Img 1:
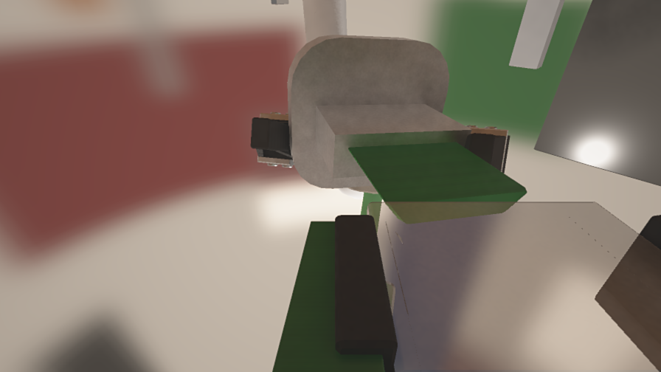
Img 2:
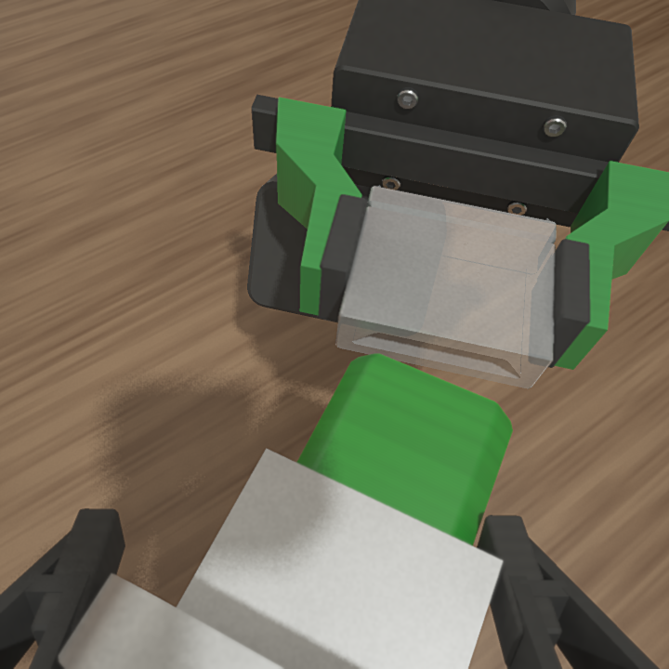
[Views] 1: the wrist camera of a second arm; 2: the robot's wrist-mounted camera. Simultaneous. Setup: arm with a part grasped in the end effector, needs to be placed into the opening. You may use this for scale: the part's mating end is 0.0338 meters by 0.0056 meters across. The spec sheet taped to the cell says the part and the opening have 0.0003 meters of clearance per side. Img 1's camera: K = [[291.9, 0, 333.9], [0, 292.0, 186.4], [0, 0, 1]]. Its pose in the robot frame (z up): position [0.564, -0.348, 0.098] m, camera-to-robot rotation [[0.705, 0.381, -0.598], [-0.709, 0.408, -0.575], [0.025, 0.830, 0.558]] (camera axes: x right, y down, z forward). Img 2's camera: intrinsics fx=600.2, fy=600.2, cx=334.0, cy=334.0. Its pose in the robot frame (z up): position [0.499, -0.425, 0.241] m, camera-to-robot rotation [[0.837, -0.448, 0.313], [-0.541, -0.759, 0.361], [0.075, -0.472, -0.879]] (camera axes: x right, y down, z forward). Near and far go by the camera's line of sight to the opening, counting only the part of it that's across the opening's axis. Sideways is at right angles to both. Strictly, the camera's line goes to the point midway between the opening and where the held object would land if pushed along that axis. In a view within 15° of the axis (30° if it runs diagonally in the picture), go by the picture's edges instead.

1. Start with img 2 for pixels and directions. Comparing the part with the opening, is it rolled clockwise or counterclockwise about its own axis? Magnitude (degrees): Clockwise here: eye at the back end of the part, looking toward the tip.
Counterclockwise, 3°
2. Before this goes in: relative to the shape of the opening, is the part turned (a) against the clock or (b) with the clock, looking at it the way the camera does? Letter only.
a
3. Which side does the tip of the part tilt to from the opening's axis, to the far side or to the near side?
Far side
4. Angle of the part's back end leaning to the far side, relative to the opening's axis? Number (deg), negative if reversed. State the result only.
-2
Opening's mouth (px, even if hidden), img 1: (473, 229)
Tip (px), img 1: (460, 208)
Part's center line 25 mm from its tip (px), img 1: (407, 157)
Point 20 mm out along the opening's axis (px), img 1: (440, 177)
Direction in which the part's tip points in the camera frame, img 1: [0.24, 0.51, -0.83]
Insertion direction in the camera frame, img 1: [0.00, 0.52, -0.85]
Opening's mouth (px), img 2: (438, 353)
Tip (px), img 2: (433, 383)
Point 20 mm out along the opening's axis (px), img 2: (424, 447)
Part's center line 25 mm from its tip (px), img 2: (382, 499)
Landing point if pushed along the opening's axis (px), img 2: (438, 353)
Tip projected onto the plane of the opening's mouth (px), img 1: (473, 229)
